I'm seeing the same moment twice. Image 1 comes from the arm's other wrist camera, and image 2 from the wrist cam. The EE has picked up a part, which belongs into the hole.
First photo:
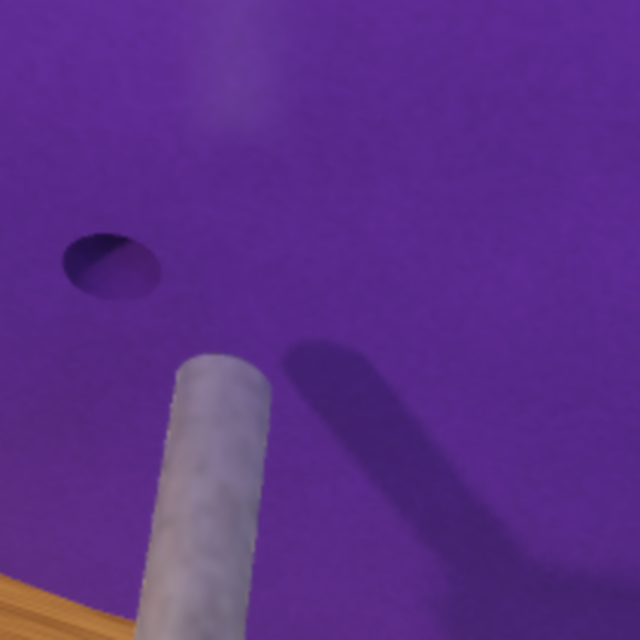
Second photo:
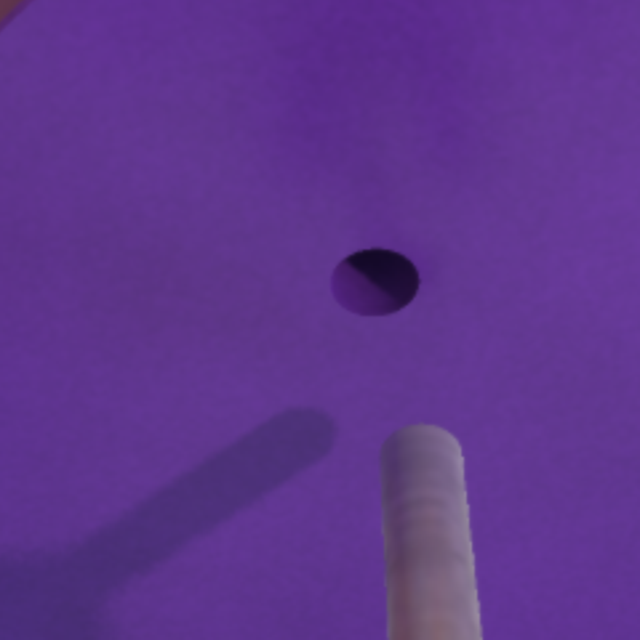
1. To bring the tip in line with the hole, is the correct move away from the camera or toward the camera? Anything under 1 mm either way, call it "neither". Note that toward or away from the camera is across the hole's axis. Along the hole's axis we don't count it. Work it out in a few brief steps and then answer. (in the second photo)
The second photo: tip at (419, 448), hole at (374, 283)
The first photo: tip at (225, 376), hole at (111, 267)
Let g be the gap along the axis, d the offset away from the second photo's camera, and s the offset to the right in the second photo
s ≈ 2.0 mm
In the second photo it looks 10.9 mm out along the axis: 0.7 g + 0.71 d - 0.01 s = 10.9
In the first photo it looks 7.4 mm across the axis (right is positive): 1.0 d - 0.03 s = 7.4
Solving: g = 8.0 mm, d = 7.5 mm
So: toward
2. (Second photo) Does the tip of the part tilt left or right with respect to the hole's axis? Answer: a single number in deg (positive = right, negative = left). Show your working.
Tip at (419, 448)
10 mm back along its center line: (430, 574)
If it were straight, that would be at (433, 581)
The difference has a component of 3.1 px left
At about 15.92 px/mm, that's 3.1 / 15.92 = 0.2 mm
Its rear end leans asin(0.2 / 10) = 1° that way, so its tip points right
So: 1
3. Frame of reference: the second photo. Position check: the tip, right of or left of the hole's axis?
right
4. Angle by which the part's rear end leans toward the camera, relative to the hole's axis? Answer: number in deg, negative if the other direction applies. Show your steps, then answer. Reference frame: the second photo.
If it were straight, the part would be seen about 49° from end-on
It's seen about 46° from end-on
Its rear end leans 49 - 46 = 3° toward the camera, so its tip points away from the camera
So: 3
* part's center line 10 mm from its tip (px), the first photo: (202, 538)
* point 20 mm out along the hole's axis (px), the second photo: (395, 529)
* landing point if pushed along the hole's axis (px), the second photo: (410, 357)
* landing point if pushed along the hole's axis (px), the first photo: (232, 264)
